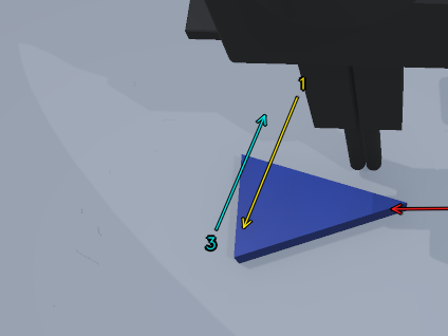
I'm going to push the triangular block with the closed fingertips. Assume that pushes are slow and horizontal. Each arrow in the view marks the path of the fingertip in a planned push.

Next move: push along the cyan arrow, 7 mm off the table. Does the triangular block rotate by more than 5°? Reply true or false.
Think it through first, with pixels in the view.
The push goes from (216, 229) to (264, 115).
In the view, it goes mostly up.
The center of mass is at (295, 207).
The push's line passes left of the center of mass.
Pushing up, left of the center of mass, turns it clockwise.
Answer: true
